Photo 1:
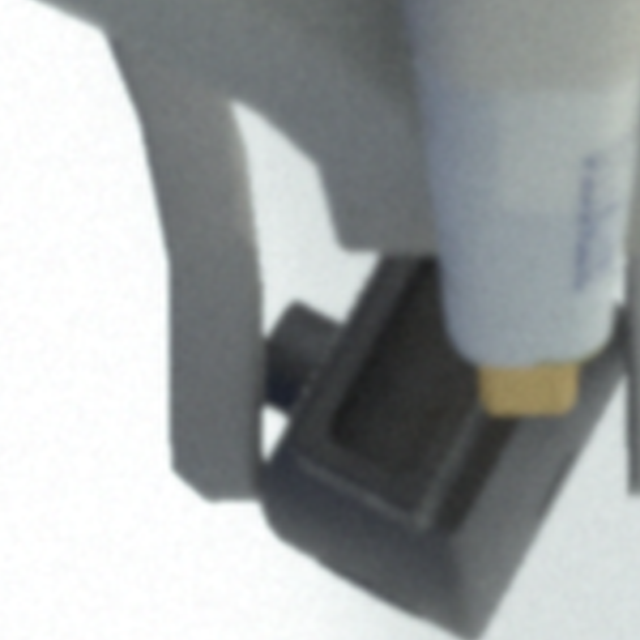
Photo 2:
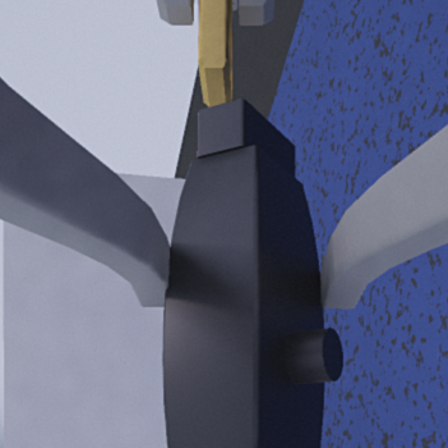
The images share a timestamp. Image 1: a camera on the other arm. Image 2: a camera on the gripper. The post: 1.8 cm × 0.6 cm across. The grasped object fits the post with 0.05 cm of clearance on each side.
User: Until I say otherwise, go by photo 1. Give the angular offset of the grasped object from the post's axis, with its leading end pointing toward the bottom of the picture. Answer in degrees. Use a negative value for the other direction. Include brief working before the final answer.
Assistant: Leading end at [431, 339]
50 mm back along its center line: [451, 447]
If it were straight, that would be at [450, 467]
The difference has a component of 19.9 px toward the top of the picture
At about 11.29 px/mm, that's 19.9 / 11.29 = 1.8 mm
Its rear end leans asin(1.8 / 50) = 2° that way, so its leading end points toward the bottom of the picture
Final answer: 2
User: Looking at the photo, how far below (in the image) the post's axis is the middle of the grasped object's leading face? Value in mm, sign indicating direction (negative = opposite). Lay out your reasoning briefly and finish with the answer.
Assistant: Leading end at [431, 339], post at [528, 282]
Gap along the axis ≈ 7.4 mm
Pushed straight on, it lands at [427, 313]
Its miss has a component of 31.2 px toward the bottom of the picture
Scale that way ≈ 14.9 px/mm
Offset = 31.2 / 14.9 = 2.1 mm
Final answer: 2.1
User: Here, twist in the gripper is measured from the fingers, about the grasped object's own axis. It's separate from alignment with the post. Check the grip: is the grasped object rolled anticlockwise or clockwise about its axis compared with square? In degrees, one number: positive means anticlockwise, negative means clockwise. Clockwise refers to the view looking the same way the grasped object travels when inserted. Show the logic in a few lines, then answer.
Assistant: Across its leading end, its midline runs from [364, 303] to [498, 375]
Square in the fingers, that would run from [354, 340] to [507, 337]
So it's rolled about 29° anticlockwise
Final answer: 29
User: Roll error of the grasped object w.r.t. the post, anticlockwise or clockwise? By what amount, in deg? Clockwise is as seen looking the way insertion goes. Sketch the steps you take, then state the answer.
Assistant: Across its leading end, its midline runs from [364, 303] to [498, 375]
Matched to the post, that would run from [354, 339] to [507, 339]
So it's rolled about 28° anticlockwise
Final answer: 28° anticlockwise
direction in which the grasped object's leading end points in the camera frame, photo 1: [0.00, -0.10, -0.99]
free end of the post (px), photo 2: [215, 88]
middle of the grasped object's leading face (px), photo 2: [249, 128]
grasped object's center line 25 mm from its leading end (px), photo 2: [248, 248]
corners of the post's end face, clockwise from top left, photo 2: [203, 67], [223, 67], [226, 107], [209, 107]
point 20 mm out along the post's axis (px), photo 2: [214, 185]
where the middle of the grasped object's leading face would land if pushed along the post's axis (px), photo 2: [249, 93]
